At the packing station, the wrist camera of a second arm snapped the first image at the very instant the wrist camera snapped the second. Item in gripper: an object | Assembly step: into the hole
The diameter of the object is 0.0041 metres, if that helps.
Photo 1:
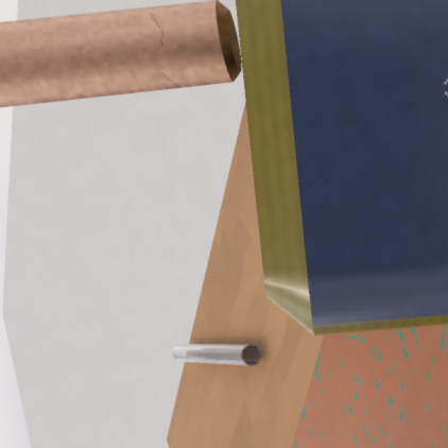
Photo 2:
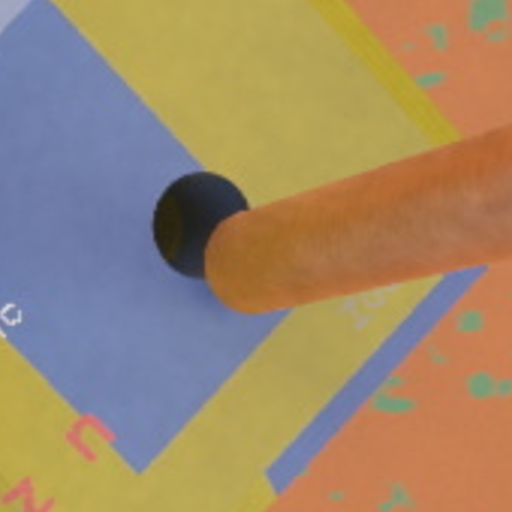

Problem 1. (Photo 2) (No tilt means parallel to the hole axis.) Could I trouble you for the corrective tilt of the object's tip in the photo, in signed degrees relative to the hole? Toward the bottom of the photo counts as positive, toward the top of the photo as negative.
-6°
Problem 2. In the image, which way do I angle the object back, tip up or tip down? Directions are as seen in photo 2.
Tip up
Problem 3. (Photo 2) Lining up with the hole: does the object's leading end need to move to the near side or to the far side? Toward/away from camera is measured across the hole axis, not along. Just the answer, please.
Near side
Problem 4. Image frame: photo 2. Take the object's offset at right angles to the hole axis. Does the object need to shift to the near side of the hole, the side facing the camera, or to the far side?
near
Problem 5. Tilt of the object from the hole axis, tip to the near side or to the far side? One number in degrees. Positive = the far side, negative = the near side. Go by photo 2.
-1
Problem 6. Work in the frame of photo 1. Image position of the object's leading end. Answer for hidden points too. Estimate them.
(234, 40)
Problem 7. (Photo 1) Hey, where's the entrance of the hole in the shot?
(260, 82)
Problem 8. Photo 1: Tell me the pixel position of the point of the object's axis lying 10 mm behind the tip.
(37, 61)
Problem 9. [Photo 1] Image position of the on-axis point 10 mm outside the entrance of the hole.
(59, 89)
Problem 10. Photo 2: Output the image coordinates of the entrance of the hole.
(202, 225)
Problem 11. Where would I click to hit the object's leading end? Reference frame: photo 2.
(248, 264)
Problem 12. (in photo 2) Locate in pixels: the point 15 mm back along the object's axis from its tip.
(397, 223)
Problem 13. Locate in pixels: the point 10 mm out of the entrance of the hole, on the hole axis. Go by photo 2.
(290, 223)
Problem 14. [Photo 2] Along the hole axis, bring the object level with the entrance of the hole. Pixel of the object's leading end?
(239, 264)
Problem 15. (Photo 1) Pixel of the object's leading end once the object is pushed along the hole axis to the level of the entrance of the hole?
(256, 40)
